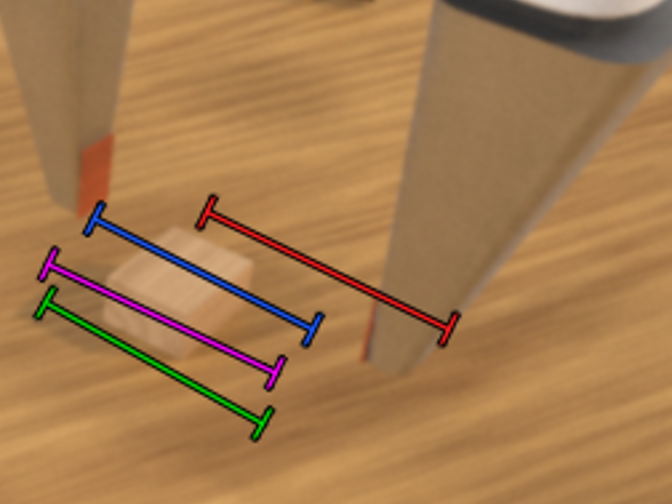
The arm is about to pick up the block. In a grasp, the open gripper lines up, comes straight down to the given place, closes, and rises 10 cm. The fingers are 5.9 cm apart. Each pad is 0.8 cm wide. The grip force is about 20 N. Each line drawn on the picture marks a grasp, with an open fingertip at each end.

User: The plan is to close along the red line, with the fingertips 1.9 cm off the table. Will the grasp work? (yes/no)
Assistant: no
